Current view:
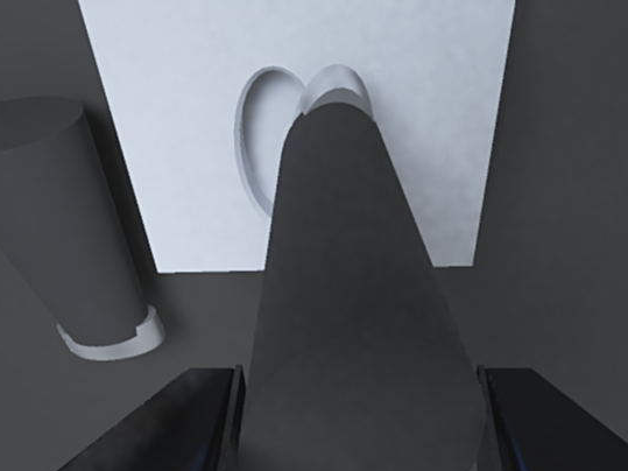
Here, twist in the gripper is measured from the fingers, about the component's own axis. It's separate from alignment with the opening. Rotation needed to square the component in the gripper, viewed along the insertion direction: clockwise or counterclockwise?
Counterclockwise

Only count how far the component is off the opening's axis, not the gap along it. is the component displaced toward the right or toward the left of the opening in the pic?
toward the right

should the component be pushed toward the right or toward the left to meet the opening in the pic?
toward the left

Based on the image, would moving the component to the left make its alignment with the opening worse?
No

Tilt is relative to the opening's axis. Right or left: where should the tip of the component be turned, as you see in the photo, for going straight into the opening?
right

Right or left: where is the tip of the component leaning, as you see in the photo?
left

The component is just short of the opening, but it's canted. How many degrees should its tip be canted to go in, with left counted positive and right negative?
-2.7°

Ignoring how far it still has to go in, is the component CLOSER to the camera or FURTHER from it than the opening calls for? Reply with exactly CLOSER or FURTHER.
CLOSER

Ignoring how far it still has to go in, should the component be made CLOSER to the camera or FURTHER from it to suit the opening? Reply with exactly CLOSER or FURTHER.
FURTHER

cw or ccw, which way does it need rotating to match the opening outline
ccw

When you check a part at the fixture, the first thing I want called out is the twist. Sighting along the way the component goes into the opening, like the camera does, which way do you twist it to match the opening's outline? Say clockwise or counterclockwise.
counterclockwise
